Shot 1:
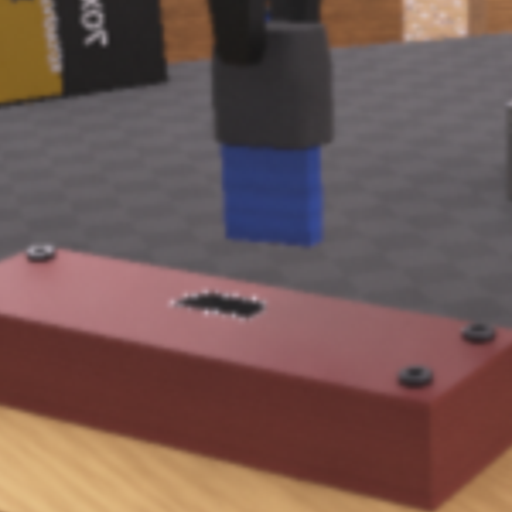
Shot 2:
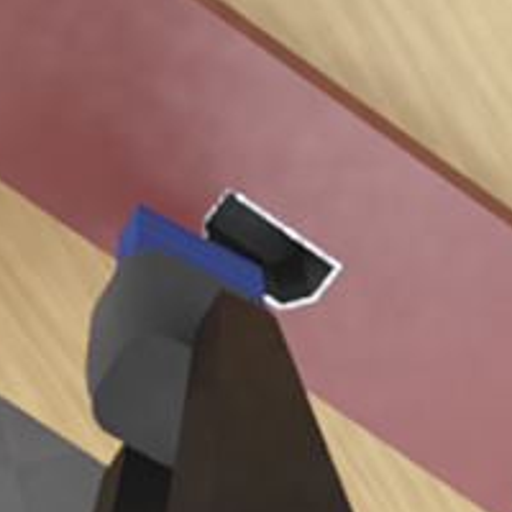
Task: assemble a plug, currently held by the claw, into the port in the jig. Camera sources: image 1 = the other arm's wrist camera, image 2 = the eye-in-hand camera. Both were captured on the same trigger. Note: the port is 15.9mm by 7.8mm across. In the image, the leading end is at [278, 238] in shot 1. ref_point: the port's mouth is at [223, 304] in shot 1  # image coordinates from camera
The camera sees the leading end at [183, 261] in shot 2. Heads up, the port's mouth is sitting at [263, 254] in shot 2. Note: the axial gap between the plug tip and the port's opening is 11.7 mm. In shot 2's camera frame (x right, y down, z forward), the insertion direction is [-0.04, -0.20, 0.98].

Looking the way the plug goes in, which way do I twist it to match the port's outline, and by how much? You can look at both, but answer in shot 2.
Clockwise, 6.2°

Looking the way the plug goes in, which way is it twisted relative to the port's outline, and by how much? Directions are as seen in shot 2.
Counterclockwise, 6.2°

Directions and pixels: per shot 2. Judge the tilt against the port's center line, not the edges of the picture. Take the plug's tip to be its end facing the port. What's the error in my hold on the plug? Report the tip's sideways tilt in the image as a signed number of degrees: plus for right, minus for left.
2.7°

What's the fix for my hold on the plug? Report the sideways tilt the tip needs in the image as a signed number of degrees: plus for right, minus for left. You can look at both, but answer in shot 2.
-2.7°

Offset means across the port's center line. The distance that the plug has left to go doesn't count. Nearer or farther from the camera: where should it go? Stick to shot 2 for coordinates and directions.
farther

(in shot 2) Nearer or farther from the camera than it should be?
nearer

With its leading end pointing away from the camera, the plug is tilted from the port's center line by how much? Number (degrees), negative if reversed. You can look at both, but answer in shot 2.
-4.5
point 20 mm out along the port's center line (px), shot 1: [212, 186]
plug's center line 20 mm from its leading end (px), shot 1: [273, 113]
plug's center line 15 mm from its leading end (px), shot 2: [184, 321]
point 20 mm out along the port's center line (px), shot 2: [279, 315]
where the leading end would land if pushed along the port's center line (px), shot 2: [179, 229]
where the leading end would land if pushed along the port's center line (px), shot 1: [283, 307]

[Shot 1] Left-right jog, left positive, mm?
9.8 mm

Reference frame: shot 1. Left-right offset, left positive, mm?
-9.8 mm
